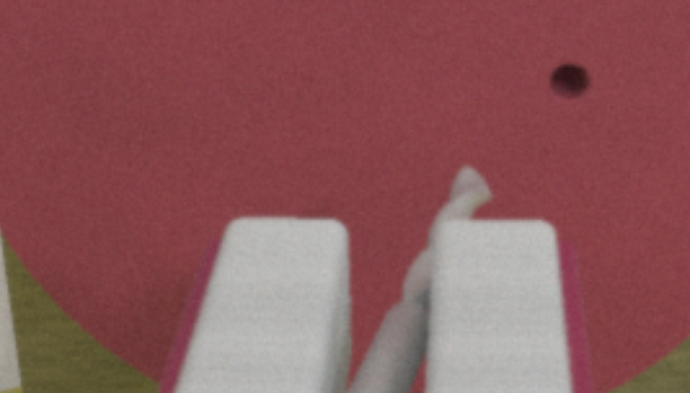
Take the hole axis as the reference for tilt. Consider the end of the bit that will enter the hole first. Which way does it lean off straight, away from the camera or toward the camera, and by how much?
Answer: Away from the camera, 6.8°
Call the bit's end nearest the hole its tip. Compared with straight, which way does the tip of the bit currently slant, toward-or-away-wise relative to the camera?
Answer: Away from the camera
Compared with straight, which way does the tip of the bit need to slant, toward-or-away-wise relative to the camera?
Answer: Toward the camera
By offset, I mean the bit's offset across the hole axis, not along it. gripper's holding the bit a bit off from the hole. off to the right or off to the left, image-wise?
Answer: to the left
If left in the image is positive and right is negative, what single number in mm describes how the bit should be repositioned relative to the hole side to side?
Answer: -10.8 mm
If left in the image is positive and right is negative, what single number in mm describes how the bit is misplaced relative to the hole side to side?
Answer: +10.8 mm
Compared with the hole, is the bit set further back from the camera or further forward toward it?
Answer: Further forward
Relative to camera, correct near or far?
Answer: Far
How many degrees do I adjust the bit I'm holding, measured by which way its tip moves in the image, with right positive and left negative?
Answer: -9.5°
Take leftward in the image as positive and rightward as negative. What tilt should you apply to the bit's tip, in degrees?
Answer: 9.5°
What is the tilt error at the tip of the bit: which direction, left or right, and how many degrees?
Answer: Right, 9.5°
